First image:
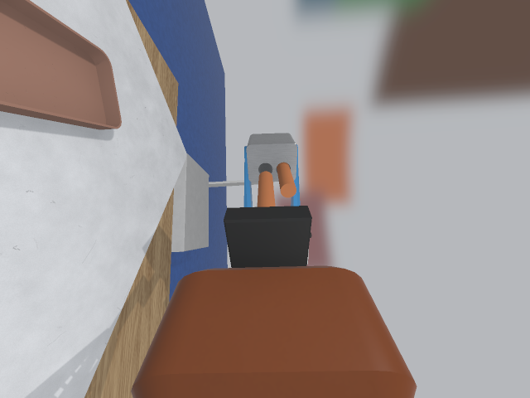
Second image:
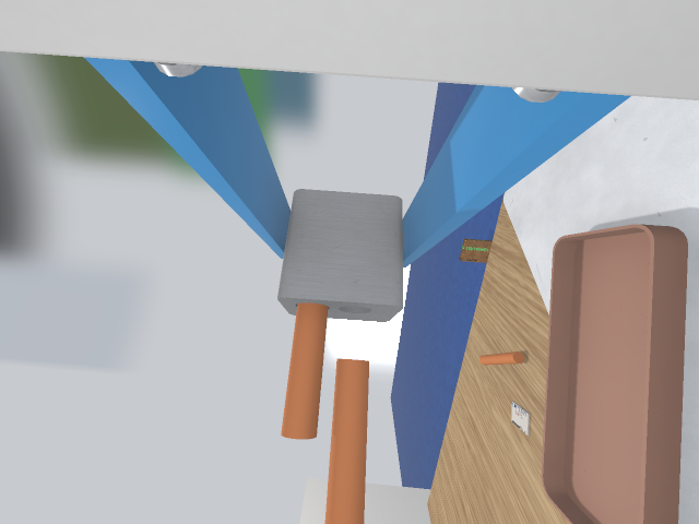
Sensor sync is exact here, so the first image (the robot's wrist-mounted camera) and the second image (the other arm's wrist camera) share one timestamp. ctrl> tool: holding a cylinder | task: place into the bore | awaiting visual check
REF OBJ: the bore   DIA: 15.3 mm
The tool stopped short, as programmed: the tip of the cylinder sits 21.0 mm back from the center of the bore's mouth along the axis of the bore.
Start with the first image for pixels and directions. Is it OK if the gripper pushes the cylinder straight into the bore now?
Yes. It's lined up and straight, so guide it straight in.

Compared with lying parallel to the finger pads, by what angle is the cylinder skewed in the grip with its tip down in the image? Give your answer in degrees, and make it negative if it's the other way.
0
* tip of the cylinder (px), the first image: (265, 177)
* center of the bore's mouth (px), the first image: (265, 169)
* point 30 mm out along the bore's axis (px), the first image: (265, 181)
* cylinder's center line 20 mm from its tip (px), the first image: (265, 187)
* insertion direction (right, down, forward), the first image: [0.00, -0.49, 0.87]
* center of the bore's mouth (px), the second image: (355, 309)
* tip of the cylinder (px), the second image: (353, 360)
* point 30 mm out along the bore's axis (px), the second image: (351, 383)
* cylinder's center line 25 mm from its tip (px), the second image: (349, 429)
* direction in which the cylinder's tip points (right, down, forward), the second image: [0.07, -0.93, 0.36]
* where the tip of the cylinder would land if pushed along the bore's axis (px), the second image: (355, 309)
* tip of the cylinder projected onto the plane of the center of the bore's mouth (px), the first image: (265, 169)
